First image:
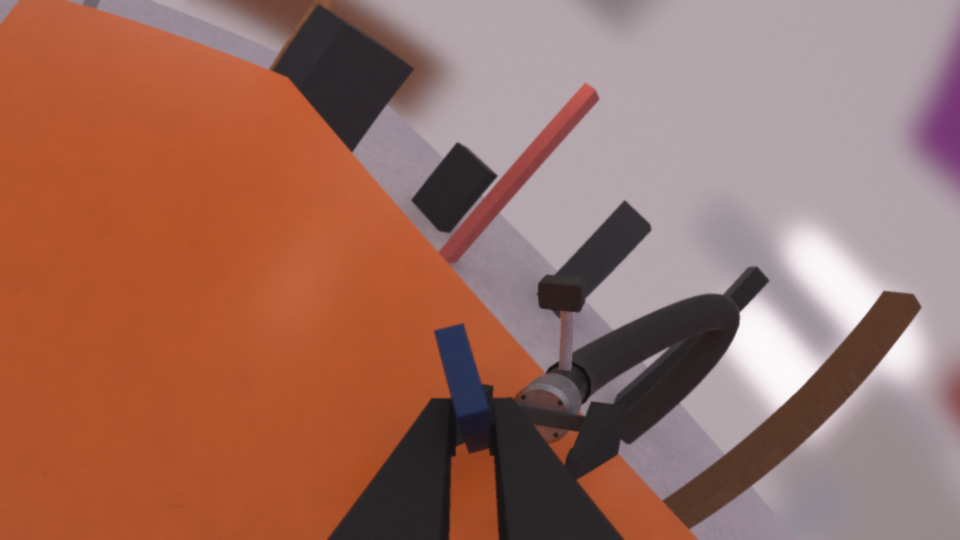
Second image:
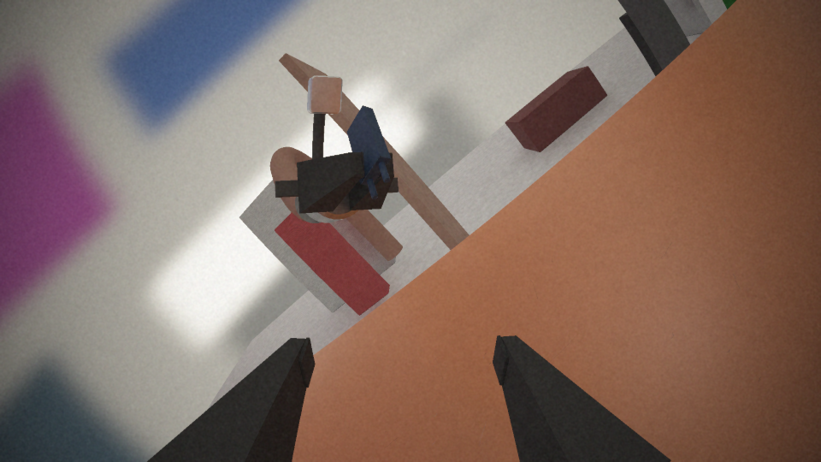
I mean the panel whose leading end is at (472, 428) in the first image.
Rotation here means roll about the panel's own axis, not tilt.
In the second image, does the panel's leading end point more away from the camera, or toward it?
Toward

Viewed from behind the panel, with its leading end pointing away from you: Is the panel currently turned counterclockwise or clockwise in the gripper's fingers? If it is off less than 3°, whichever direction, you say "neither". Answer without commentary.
Counterclockwise

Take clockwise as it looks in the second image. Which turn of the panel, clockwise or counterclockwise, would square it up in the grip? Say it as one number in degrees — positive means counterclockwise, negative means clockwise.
15

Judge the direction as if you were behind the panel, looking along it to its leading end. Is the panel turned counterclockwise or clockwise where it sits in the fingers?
Counterclockwise

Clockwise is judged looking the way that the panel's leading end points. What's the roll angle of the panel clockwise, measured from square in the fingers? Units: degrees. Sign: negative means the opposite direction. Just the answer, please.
-15
